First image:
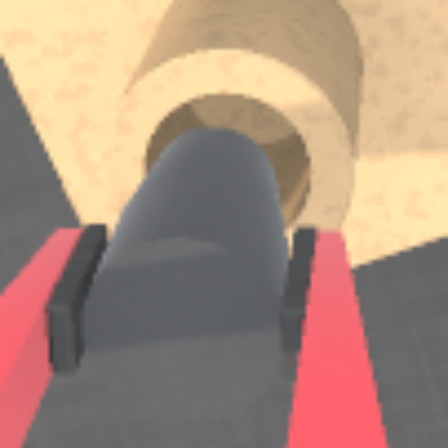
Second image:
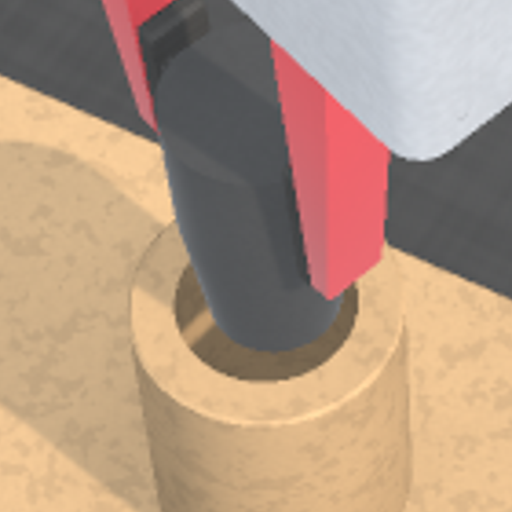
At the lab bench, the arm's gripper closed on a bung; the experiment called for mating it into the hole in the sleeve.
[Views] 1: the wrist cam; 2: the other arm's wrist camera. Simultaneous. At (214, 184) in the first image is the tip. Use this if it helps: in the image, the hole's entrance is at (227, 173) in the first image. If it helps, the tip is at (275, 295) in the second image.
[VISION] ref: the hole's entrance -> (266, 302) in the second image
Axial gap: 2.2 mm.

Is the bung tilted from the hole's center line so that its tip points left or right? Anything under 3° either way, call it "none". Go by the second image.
none

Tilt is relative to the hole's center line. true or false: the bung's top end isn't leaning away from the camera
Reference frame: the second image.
false
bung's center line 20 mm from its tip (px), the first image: (195, 275)
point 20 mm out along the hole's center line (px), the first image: (204, 258)
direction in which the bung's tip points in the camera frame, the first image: [0.01, -0.46, 0.89]
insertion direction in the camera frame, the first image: [0.04, -0.45, 0.89]
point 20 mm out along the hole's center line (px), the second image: (254, 185)
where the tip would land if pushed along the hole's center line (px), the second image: (276, 307)
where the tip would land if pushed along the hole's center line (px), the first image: (216, 176)

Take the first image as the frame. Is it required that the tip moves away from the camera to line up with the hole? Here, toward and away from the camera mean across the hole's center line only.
no
